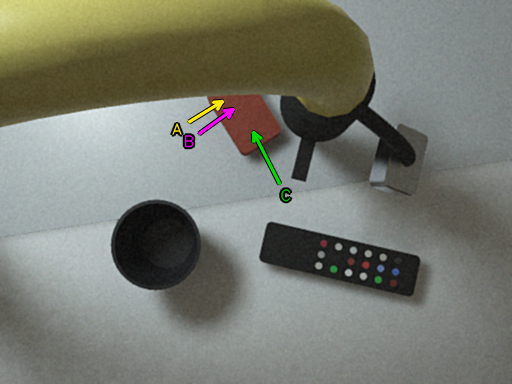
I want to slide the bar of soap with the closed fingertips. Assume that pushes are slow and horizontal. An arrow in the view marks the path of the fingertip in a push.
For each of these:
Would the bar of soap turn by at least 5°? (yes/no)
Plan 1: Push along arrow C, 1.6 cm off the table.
no
